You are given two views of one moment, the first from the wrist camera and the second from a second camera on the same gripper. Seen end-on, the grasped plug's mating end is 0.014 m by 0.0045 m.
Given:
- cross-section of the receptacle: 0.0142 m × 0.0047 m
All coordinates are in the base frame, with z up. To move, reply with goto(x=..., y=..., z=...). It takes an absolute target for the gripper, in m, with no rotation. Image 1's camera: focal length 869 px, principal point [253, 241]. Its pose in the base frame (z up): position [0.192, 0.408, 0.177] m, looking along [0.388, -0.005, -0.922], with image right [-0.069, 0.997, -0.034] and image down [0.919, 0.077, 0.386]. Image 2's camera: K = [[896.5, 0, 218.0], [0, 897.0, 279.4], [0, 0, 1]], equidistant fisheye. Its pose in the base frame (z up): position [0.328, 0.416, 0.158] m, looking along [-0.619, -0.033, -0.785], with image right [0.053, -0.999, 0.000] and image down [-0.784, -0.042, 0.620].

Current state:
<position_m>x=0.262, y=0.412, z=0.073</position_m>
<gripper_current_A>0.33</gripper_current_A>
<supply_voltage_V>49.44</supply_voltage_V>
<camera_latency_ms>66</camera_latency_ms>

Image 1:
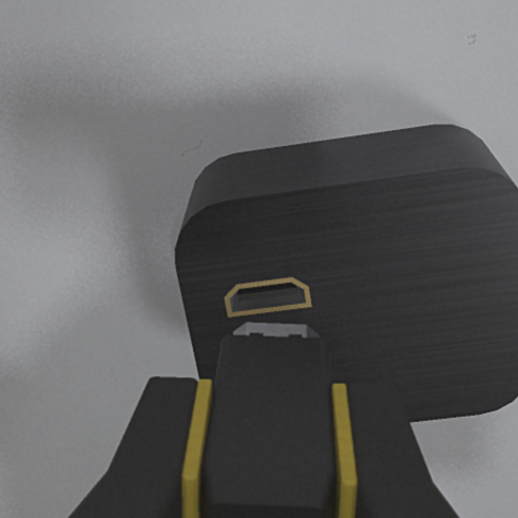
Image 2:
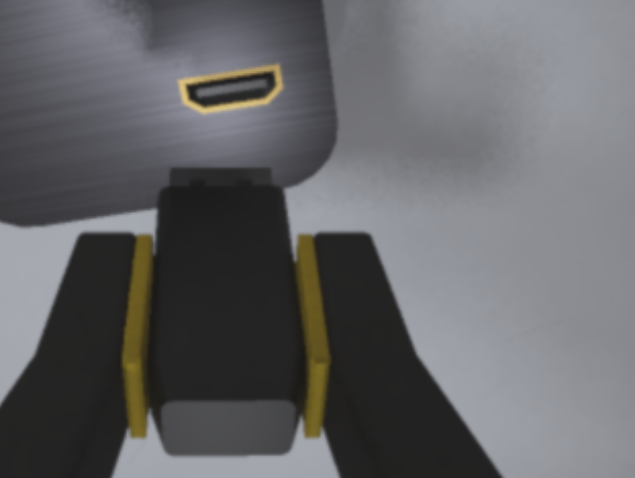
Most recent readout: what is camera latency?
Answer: 66 ms
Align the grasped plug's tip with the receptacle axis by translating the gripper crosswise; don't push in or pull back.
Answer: goto(x=0.266, y=0.410, z=0.073)
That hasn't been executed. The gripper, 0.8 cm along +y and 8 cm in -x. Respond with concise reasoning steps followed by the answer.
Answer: Now at x=0.262, y=0.412, z=0.073
Move by x=-0.080, y=0.008, z=0.000
x: 0.262 - 0.080 = 0.182
y: 0.412 + 0.008 = 0.420
z: 0.073 + 0.000 = 0.073
=> goto(x=0.182, y=0.420, z=0.073)
